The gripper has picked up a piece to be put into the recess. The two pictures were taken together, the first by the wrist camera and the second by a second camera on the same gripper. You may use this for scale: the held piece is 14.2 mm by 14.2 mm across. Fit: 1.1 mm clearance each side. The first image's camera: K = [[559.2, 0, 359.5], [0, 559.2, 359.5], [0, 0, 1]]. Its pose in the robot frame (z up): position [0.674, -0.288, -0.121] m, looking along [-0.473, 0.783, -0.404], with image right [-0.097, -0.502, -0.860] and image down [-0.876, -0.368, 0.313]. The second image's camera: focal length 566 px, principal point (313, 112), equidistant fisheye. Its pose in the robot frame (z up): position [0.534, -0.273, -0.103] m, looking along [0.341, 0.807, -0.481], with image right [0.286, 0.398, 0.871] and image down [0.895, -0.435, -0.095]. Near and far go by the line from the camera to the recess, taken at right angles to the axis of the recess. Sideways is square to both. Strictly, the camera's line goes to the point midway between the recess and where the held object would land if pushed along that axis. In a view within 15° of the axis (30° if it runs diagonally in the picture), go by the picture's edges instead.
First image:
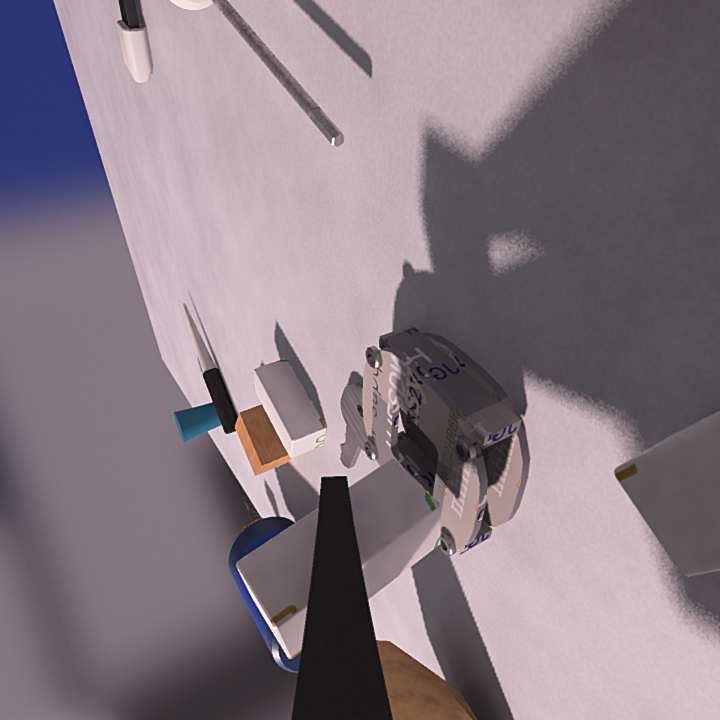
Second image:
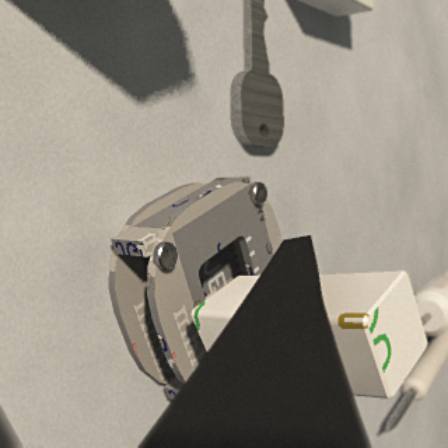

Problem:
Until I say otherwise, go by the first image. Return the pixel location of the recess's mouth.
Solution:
(412, 450)

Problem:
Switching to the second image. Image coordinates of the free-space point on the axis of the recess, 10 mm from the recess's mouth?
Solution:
(273, 289)

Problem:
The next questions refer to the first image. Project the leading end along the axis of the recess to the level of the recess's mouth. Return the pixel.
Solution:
(447, 485)

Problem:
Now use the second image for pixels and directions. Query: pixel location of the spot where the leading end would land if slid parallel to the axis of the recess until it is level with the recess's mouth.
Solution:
(198, 321)

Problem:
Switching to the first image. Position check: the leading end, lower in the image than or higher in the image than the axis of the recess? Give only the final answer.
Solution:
lower

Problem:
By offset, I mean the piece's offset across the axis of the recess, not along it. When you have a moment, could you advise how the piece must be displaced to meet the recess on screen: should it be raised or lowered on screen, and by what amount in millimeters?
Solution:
Raised, 9.3 mm

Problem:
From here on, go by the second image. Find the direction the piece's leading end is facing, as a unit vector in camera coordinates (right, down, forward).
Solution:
[-0.80, 0.19, 0.57]

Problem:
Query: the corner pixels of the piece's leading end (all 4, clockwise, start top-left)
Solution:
(190, 312), (239, 276), (262, 337), (218, 376)

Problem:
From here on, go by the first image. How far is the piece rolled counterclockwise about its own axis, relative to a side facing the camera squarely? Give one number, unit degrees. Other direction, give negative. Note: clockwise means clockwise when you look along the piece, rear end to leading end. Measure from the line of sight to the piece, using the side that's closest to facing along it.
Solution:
27

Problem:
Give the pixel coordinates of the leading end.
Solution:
(417, 500)

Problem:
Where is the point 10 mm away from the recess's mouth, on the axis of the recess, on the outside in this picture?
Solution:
(373, 468)

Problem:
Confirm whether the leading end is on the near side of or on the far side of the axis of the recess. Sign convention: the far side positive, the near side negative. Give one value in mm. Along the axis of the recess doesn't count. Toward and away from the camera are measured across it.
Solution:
-7.6

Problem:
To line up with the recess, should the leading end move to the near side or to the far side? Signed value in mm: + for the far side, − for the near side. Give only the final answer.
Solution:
7.6

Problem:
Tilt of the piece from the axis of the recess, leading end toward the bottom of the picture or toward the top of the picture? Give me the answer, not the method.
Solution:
up

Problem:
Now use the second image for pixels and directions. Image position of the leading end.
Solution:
(228, 325)

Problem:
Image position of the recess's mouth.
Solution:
(231, 285)

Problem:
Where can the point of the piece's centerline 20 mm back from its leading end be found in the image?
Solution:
(318, 331)

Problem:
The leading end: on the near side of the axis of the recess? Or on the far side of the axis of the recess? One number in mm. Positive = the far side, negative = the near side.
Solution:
-9.2

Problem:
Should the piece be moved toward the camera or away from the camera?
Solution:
away from the camera
